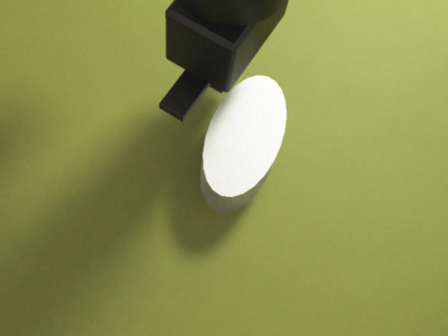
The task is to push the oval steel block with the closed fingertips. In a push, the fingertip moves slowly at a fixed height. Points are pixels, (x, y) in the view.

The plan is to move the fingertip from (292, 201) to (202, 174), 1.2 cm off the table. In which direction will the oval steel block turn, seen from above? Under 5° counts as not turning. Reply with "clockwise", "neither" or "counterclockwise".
clockwise
